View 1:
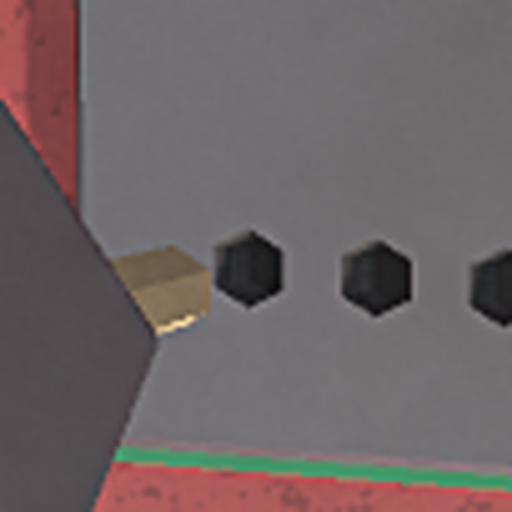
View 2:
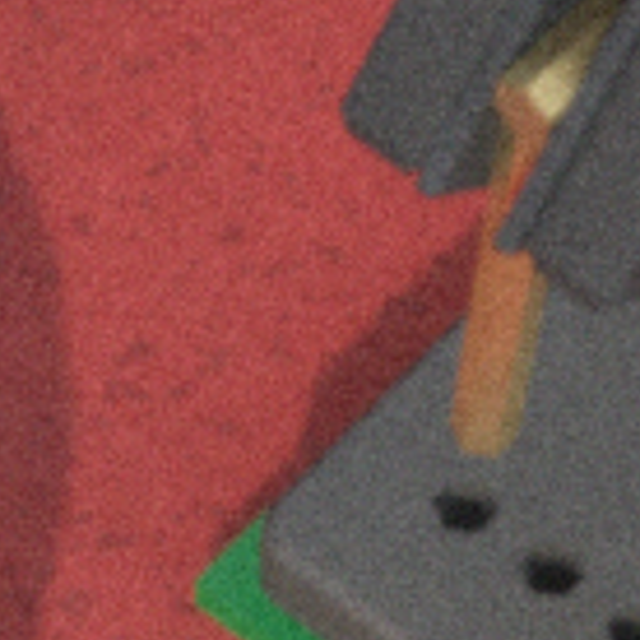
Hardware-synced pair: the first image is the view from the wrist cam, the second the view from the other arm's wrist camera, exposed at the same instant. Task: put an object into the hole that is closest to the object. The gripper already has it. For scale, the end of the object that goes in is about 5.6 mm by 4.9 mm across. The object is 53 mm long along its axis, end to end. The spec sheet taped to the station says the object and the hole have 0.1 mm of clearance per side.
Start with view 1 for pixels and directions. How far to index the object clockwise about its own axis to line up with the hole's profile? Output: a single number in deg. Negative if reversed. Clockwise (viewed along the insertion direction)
-1.8

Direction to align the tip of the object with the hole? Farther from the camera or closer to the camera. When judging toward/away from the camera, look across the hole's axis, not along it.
Farther
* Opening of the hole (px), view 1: (248, 268)
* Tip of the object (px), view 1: (175, 286)
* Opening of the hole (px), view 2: (465, 506)
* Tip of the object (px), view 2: (483, 431)
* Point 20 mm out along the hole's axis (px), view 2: (487, 377)
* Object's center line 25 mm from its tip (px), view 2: (512, 272)
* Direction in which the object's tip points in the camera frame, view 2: [-0.02, 0.44, 0.90]
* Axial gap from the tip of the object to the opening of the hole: 13.1 mm
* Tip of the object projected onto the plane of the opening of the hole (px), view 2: (469, 514)
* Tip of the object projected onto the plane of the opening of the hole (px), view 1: (258, 274)
